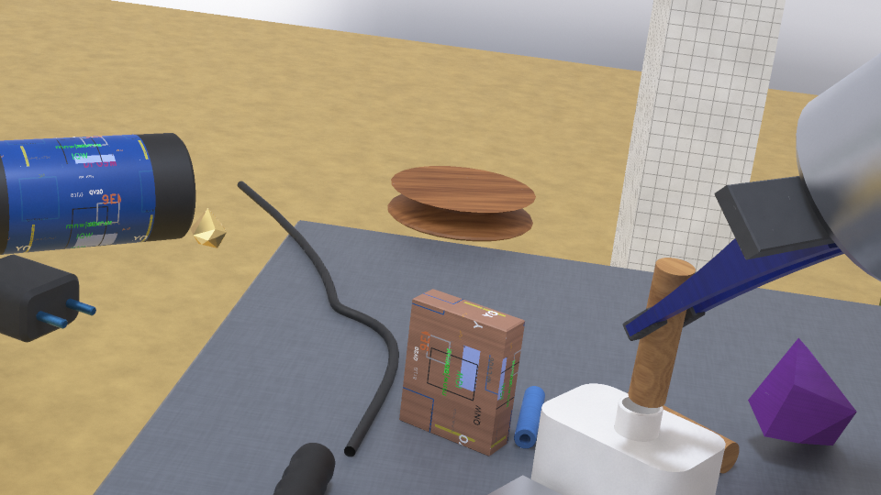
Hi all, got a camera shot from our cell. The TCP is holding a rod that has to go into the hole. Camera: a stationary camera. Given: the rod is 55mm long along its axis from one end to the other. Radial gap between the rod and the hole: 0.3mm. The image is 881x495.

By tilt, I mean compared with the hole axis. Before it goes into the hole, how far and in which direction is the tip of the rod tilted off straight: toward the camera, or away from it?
5° away from the camera
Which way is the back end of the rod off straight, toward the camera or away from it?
Toward the camera, by 5°.
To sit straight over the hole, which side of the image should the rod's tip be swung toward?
Right
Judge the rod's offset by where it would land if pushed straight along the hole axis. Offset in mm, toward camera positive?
13.0 mm
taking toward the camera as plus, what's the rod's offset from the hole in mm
+13.0 mm
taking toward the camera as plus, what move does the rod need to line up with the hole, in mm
-13.0 mm
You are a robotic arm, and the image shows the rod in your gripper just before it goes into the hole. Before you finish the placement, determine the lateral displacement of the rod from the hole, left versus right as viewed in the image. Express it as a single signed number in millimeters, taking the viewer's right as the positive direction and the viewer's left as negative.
+1.7 mm
